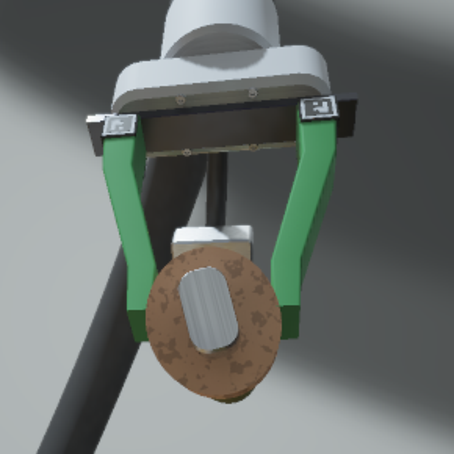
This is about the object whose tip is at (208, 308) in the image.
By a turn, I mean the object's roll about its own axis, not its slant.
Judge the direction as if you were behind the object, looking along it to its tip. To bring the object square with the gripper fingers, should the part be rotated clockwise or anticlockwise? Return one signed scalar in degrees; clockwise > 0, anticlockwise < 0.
-13
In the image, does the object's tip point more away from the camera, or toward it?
Toward
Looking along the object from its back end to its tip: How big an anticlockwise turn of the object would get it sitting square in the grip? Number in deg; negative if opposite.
13
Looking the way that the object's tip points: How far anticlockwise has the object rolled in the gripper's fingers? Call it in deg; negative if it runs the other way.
-13
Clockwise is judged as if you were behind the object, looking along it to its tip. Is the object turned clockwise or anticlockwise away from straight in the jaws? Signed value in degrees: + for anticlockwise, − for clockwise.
-13
